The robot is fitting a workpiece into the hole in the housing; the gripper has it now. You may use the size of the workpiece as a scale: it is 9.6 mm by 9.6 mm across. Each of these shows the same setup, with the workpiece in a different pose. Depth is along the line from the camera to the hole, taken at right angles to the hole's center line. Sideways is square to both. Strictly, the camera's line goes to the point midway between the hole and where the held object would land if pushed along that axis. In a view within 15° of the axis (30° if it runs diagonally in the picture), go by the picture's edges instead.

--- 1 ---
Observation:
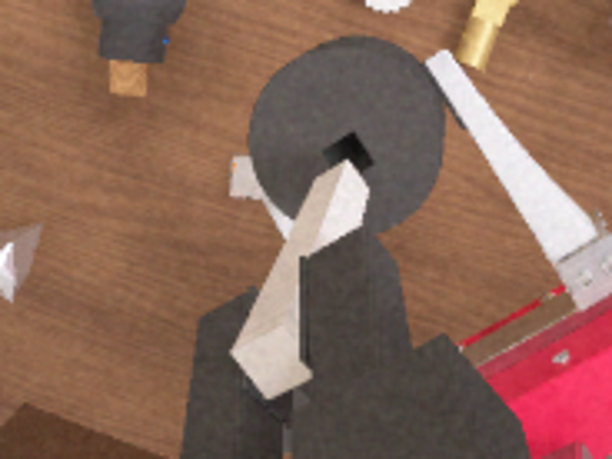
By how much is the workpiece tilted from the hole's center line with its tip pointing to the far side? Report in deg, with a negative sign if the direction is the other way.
-1
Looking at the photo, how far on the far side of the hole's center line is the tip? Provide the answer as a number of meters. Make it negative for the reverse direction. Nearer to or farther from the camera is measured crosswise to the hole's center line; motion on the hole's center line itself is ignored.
+0.0041

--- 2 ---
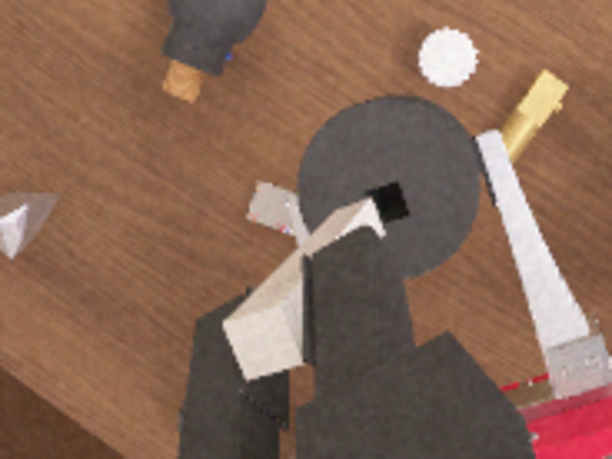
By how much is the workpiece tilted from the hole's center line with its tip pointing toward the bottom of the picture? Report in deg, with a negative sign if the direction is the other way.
-1
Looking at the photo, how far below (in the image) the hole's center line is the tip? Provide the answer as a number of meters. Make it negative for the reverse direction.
+0.0008
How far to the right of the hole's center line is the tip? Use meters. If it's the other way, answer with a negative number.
-0.0037

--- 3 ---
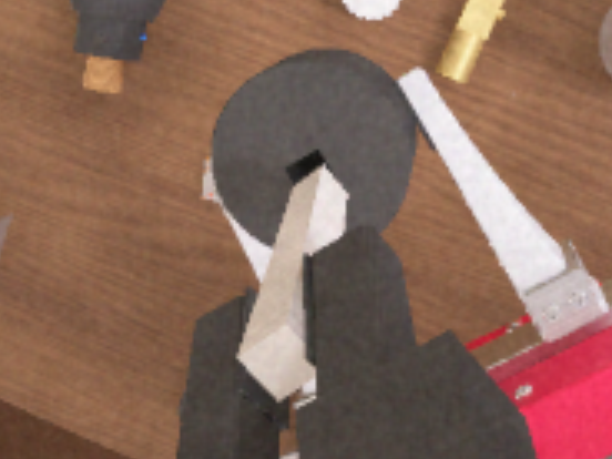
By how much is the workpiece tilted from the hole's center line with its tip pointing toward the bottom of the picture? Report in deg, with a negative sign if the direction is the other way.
-1
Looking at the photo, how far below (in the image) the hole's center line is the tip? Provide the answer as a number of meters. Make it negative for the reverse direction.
+0.0035
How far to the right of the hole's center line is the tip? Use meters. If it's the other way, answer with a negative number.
+0.0024

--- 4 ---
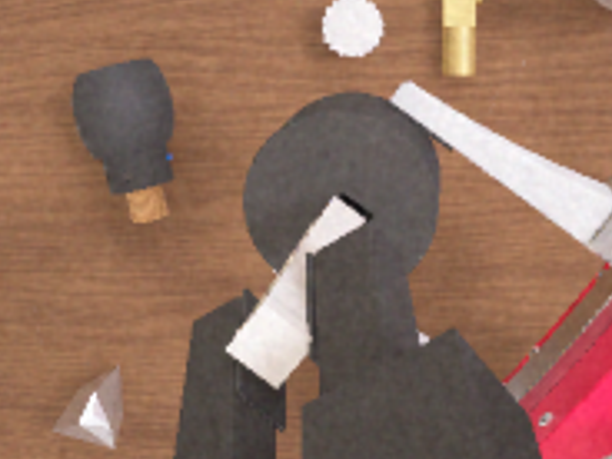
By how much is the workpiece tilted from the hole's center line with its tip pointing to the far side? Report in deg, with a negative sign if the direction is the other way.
+6
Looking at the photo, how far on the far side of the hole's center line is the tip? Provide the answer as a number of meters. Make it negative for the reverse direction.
-0.0004
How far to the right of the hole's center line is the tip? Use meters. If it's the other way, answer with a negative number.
-0.0016

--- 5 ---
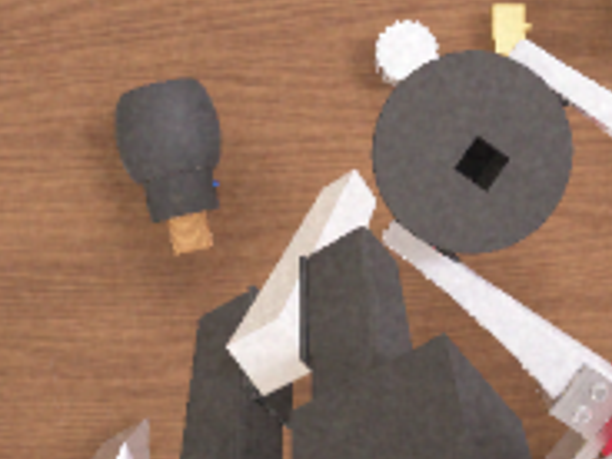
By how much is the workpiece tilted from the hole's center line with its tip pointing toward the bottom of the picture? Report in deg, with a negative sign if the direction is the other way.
-10
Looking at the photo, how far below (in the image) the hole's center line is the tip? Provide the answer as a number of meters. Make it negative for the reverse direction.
+0.0076
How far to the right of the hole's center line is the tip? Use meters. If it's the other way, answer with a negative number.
-0.0329

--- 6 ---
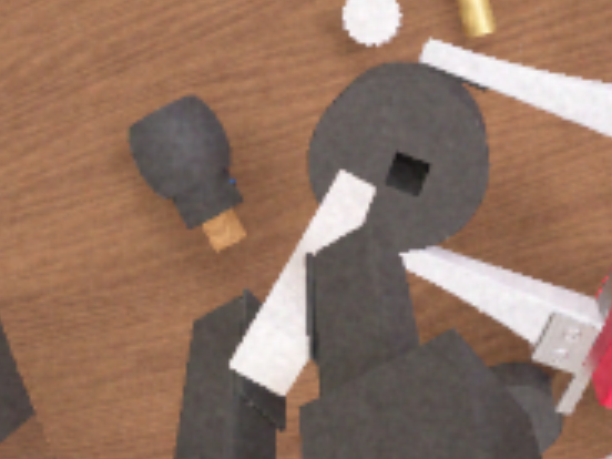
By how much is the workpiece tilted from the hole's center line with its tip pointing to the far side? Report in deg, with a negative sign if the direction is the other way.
+1
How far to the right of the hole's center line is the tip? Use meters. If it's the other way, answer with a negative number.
-0.0124
